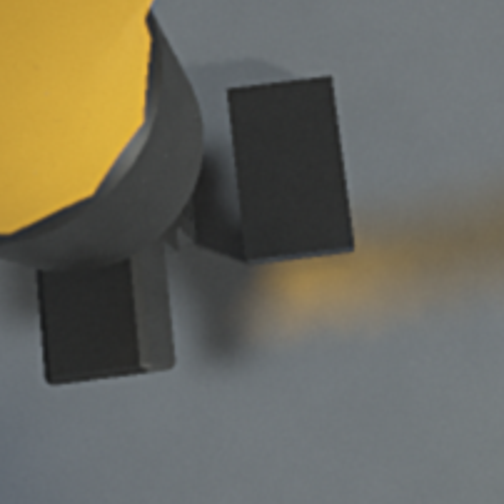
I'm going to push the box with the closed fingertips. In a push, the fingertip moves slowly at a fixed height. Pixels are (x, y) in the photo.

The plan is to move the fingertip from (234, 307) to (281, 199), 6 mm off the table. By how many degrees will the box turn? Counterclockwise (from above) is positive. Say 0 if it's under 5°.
0

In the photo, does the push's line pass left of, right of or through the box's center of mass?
Through it

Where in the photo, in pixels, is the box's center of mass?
(290, 171)

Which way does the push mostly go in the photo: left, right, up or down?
up
